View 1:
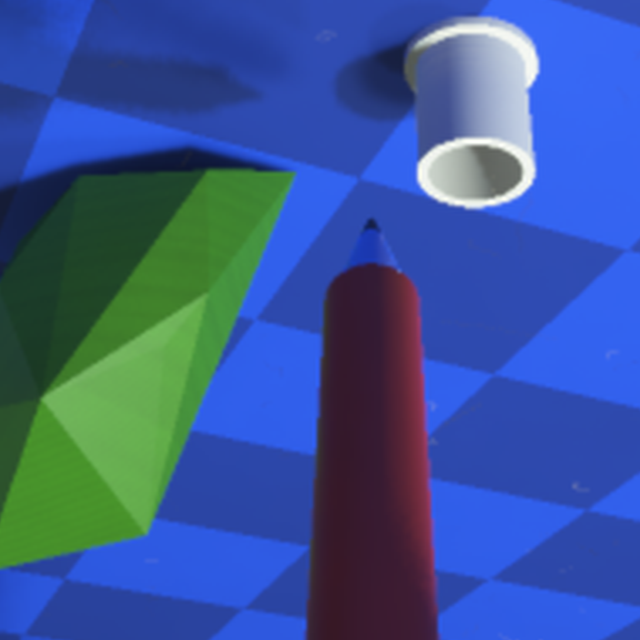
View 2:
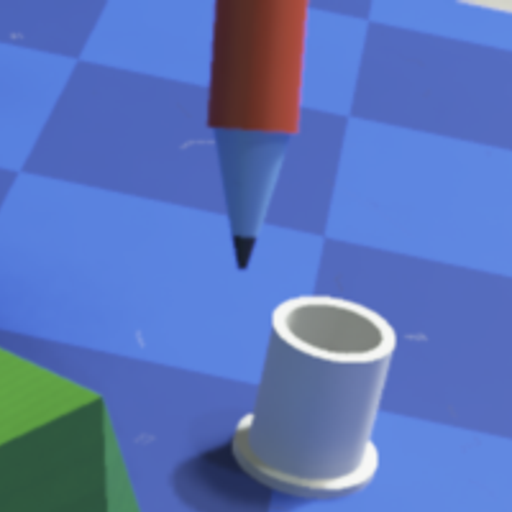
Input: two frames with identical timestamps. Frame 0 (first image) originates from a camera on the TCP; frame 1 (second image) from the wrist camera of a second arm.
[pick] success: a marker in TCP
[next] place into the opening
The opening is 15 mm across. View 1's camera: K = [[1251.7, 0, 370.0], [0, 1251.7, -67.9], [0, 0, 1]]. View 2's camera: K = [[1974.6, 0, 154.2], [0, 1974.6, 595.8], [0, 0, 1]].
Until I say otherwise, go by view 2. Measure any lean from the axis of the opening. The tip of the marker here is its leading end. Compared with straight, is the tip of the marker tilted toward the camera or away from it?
The tip is tilted 22° toward the camera.
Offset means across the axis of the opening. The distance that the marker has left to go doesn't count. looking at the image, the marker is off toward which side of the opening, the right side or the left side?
the left side
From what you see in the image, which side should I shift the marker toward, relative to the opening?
The right
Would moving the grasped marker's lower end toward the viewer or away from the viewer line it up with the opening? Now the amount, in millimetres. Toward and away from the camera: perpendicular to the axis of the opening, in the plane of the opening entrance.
Away, 6.0 mm
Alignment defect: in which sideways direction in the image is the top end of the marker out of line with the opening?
Left
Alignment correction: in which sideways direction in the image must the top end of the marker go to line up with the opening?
Right
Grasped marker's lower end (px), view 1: (371, 221)
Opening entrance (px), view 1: (475, 173)
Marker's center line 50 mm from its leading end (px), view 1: (371, 471)
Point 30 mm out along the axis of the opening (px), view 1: (484, 353)
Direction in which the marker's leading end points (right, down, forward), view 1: [0.00, -0.35, 0.94]
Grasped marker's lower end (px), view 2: (242, 270)
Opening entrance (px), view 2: (334, 328)
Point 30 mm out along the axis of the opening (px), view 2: (378, 142)
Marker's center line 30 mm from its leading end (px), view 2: (257, 54)
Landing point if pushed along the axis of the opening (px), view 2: (230, 326)
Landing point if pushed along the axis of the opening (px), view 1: (372, 170)
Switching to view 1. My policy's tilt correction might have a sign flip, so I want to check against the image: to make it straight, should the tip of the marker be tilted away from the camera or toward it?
The tip should be tilted toward the camera.
